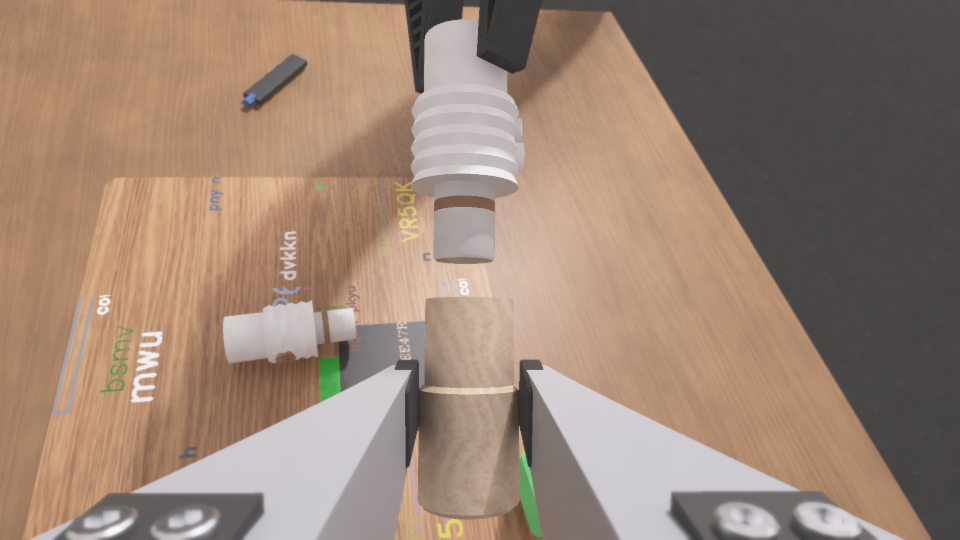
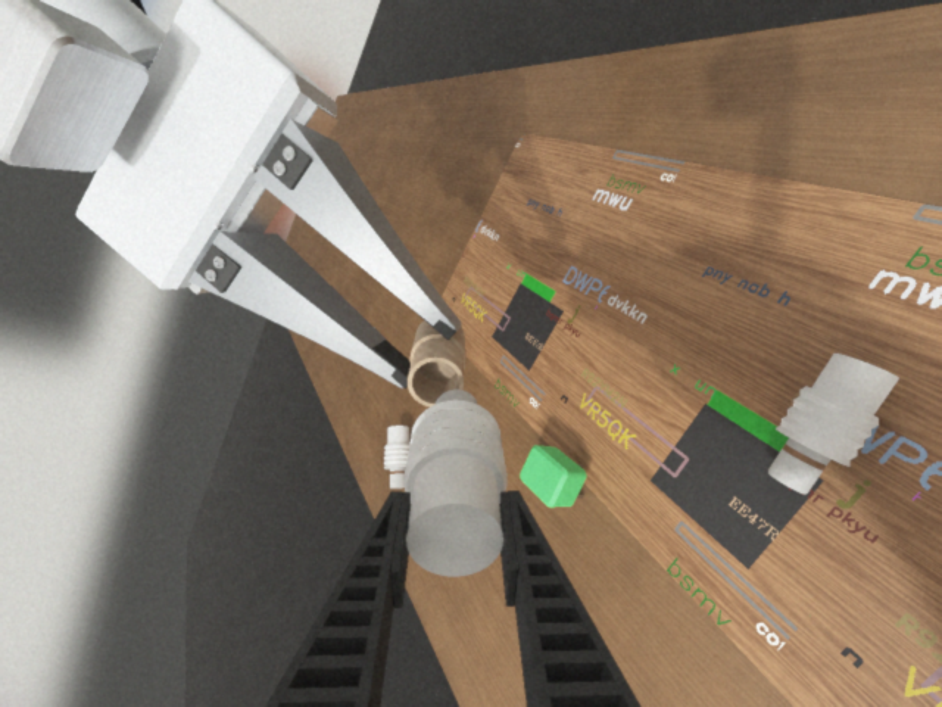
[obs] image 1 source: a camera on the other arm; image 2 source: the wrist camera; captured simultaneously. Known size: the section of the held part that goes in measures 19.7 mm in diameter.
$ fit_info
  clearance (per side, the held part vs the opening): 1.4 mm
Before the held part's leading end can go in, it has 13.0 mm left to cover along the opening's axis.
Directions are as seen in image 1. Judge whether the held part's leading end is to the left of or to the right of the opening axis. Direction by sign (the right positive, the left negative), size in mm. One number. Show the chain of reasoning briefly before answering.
Tip at x=464, y=260, opening at x=469, y=299
Gap along the axis ≈ 13.0 mm
Pushed straight in, it lands at x=463, y=301
Its miss has a component of 5.5 px to the left
Scale that way ≈ 3.23 px/mm
Offset = 5.5 / 3.23 = 1.7 mm
Answer: -1.7
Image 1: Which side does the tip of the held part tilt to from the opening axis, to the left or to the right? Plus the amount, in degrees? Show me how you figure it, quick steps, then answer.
Tip at x=464, y=260
50 mm back along its center line: x=465, y=110
If it were straight, that would be at x=464, y=110
The difference has a component of 0.5 px to the right
At about 3.02 px/mm, that's 0.5 / 3.02 = 0.2 mm
Its tail end leans asin(0.2 / 50) = 0° that way
Answer: 0 degrees
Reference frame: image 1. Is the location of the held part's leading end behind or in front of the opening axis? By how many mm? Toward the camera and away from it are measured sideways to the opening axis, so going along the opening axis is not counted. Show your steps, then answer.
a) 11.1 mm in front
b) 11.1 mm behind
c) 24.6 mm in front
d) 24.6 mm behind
Image 1: tip at x=464, y=260, opening at x=469, y=299
Image 2: tip at x=456, y=408, opening at x=435, y=383
Let g be the gap along the axis, d the offset away from image 1's camera, and s the offset to the right in image 1
s ≈ -1.7 mm
In image 1 it looks 12.4 mm out along the axis: 1.0 g - 0.05 d = 12.4
In image 2 it looks 10.3 mm across the axis (right is positive): 0.84 d - 0.55 s = 10.3
Solving: g = 13.0 mm, d = 11.1 mm
Answer: b
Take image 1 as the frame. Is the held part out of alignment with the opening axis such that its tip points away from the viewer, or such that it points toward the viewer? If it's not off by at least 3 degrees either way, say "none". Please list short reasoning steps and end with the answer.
Tip at x=464, y=260
50 mm back along its center line: x=465, y=110
If it were straight, that would be at x=464, y=110
The difference has a component of 0.3 px toward the viewer
At about 1.17 px/mm, that's 0.3 / 1.17 = 0.3 mm
Its tail end leans asin(0.3 / 50) = 0° that way
Answer: none
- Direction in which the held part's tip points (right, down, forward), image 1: [-0.01, 0.99, -0.10]
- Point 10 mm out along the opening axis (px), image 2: x=434, y=393
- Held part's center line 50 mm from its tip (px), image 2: x=455, y=484
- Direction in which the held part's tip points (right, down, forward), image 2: [-0.03, -0.37, 0.93]
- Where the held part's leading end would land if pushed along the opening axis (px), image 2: x=456, y=394
